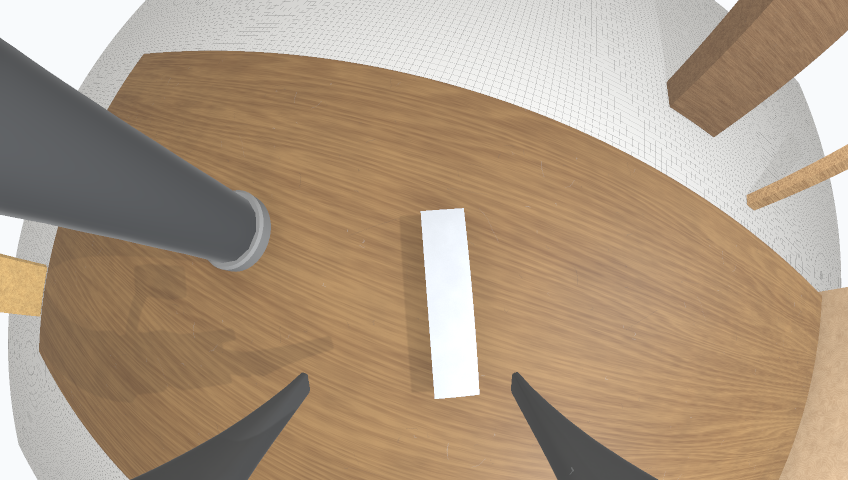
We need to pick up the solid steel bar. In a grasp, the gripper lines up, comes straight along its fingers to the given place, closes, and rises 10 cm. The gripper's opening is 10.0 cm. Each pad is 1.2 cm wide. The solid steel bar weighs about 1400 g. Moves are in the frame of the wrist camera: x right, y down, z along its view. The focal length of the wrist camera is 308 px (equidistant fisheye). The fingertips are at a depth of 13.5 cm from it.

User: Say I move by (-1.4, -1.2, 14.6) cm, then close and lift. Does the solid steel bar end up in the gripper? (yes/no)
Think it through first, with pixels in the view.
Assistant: Open fingertips: (348, 302) and (454, 301)
Their height above the table: 0.9 cm
Way in: a finger hits the solid steel bar at (458, 311).
Answer: no
